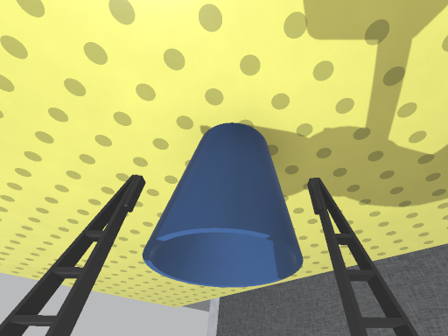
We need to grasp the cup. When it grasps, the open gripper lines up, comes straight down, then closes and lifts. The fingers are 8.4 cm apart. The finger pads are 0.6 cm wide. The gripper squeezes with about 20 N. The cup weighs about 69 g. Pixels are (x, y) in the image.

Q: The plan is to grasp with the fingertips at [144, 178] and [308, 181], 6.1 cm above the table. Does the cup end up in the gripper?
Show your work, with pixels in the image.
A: Way in: clear.
The fingers overlap it by 2.9 cm from their tips.
They meet a corner or a slope.
That's too steep for friction to hold.
Answer: No.
